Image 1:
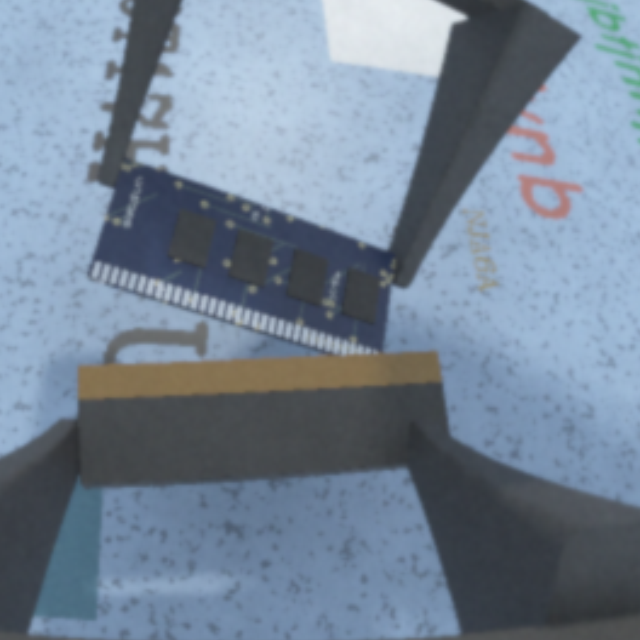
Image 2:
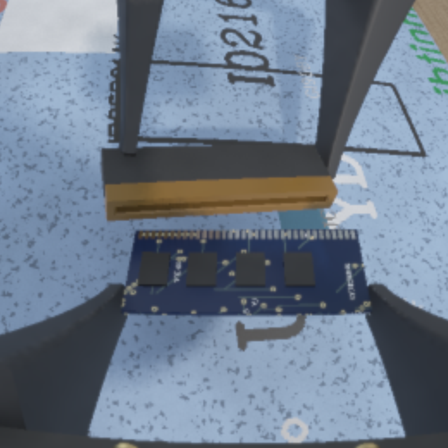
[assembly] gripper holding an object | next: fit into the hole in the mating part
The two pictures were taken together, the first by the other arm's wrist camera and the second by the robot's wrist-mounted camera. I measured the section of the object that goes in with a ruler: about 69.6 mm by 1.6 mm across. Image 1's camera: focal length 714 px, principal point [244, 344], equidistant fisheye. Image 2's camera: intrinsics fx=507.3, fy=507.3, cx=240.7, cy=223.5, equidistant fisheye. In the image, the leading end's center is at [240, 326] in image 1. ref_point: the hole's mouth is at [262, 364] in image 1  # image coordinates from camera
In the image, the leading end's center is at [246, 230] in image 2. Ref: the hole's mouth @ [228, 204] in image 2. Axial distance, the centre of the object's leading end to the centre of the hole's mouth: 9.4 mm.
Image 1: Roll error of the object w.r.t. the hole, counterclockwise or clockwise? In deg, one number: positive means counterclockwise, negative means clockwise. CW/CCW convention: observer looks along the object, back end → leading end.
12

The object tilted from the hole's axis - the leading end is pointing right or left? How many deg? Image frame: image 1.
Left, 16°

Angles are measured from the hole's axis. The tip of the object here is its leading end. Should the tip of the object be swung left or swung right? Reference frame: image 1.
It should be swung right.

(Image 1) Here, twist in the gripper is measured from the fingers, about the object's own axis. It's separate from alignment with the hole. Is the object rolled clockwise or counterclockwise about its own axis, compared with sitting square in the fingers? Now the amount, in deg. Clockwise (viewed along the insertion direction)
0°

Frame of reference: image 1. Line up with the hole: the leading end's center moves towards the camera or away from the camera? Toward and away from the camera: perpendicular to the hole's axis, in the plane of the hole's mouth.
Towards

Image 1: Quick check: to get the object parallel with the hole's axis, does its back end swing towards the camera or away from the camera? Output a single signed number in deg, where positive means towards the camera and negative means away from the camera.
3

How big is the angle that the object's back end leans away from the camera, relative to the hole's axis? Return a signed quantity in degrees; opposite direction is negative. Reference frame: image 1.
3

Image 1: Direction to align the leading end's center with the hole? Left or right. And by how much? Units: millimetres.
Right, 4.0 mm

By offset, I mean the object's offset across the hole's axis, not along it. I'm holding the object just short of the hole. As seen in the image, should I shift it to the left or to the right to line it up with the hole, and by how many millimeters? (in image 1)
To the right, 4.0 mm
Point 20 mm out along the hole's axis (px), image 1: [254, 277]
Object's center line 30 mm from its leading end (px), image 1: [265, 209]
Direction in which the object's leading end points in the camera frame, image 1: [-0.19, 0.92, -0.33]
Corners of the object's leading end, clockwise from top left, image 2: [139, 229], [352, 228], [351, 232], [140, 232]
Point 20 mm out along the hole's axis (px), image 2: [245, 254]
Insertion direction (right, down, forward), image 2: [-0.26, -0.75, 0.61]
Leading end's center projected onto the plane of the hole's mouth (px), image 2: [238, 208]
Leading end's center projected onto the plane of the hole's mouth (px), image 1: [243, 367]

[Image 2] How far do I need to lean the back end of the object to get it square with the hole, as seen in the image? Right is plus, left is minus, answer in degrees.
14°

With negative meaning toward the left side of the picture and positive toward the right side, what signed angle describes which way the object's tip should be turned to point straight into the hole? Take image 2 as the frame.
-14°
